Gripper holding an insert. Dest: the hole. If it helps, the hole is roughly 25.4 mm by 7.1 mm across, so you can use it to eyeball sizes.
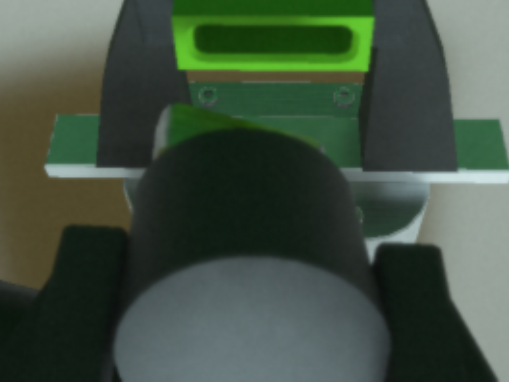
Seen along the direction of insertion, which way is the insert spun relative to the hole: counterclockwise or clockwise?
It's spun clockwise.

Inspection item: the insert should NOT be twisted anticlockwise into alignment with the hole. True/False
False

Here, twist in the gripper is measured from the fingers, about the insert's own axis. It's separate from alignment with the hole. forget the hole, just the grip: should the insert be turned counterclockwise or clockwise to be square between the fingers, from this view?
counterclockwise

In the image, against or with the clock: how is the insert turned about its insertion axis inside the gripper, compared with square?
with the clock

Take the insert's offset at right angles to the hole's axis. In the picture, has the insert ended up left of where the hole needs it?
Yes

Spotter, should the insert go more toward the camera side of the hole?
Yes

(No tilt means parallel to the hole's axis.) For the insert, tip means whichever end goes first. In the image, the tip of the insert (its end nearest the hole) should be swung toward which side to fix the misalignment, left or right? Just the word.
right

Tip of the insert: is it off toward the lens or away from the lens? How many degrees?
Away from the lens, 19°
